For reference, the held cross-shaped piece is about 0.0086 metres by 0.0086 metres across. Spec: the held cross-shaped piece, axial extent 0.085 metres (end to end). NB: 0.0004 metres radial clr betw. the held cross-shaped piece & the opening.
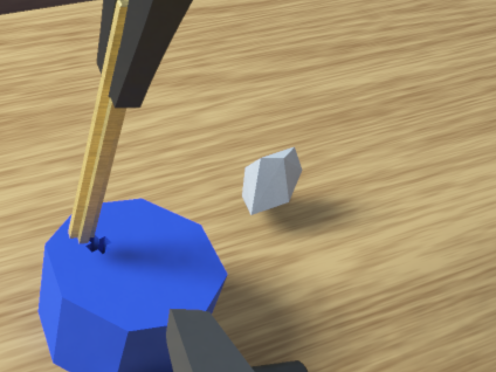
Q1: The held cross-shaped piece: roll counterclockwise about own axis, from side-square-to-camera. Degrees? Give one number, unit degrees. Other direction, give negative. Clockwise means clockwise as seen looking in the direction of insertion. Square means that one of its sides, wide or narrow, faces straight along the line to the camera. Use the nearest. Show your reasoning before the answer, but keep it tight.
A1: Across its leading end, its midline runs from [70, 236] to [91, 235]
Square to the camera, that would run from [70, 233] to [91, 238]
So it's rolled about 21° counterclockwise
Answer: 21

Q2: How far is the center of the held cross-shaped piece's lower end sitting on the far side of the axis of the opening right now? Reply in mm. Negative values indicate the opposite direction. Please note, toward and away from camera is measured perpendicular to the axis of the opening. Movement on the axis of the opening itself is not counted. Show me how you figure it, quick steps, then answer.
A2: Leading end at [80, 235], opening at [98, 244]
Gap along the axis ≈ 9.4 mm
Pushed straight in, it lands at [78, 254]
Its miss has a component of 13.2 px closer to the camera
Scale that way ≈ 2.01 px/mm
Offset = 13.2 / 2.01 = 6.6 mm
Answer: -6.6

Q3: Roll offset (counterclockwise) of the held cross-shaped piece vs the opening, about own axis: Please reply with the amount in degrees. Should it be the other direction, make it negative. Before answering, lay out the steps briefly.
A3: Across its leading end, its midline runs from [70, 236] to [91, 235]
Matched to the opening, that would run from [72, 239] to [89, 231]
So it's rolled about 26° clockwise
Answer: -26

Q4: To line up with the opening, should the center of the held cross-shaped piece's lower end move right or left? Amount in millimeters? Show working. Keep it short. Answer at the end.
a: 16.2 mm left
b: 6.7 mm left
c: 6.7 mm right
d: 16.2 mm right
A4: Leading end at [80, 235], opening at [98, 244]
Gap along the axis ≈ 9.4 mm
Pushed straight in, it lands at [78, 254]
Its miss has a component of 18.8 px left
Scale that way ≈ 2.8 px/mm
Offset = 18.8 / 2.8 = 6.7 mm
Answer: c

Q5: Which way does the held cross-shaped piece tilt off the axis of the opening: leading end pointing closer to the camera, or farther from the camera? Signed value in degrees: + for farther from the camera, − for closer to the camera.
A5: -1

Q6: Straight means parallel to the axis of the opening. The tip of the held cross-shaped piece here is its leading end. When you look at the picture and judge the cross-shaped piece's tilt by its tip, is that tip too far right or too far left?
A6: The tip is too far left.

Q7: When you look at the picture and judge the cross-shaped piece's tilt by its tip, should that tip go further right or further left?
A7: The tip should go further right.
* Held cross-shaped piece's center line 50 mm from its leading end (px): [108, 116]
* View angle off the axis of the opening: 45°
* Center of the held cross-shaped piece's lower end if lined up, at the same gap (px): [102, 225]
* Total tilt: 3°
